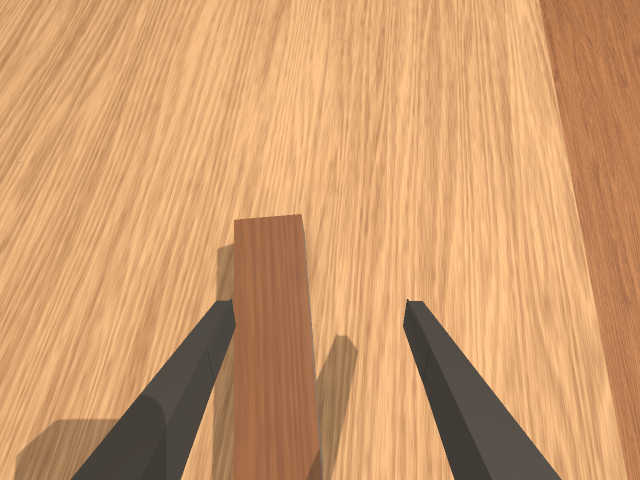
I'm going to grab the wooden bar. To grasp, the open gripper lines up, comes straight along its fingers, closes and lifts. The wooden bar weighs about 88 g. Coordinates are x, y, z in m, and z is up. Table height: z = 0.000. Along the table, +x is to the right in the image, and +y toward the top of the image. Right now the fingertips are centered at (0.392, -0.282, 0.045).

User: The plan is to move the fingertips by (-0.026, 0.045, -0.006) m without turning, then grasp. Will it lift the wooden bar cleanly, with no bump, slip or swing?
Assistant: No.

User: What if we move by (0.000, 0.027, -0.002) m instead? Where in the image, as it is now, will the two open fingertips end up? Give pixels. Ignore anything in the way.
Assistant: (240, 255) and (398, 255)
